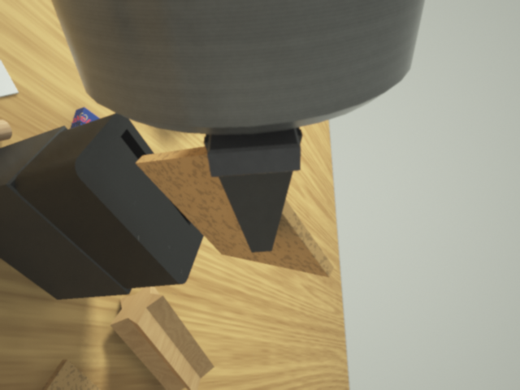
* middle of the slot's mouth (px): (160, 181)
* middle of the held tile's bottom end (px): (185, 209)
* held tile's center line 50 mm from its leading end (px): (257, 214)
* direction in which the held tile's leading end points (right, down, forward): [-0.69, -0.01, 0.72]
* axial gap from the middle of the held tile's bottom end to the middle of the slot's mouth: 25 mm
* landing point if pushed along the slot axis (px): (144, 216)
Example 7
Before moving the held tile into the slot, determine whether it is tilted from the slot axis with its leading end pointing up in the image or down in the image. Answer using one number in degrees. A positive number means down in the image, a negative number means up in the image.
-6
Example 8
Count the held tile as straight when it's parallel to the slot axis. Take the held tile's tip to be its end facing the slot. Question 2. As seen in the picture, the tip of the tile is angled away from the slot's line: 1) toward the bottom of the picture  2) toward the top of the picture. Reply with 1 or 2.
2
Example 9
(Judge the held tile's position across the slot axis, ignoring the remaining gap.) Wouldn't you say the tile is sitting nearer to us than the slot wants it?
Yes
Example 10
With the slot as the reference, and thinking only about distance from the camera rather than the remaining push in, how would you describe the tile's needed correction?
Further from the camera
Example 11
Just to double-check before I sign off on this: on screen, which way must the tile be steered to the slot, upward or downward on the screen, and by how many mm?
Upward, 16 mm
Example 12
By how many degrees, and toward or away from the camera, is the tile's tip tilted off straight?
24 degrees, away from the camera.
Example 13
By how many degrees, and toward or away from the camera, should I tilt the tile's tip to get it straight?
24 degrees, toward the camera.
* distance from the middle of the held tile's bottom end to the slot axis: 25 mm
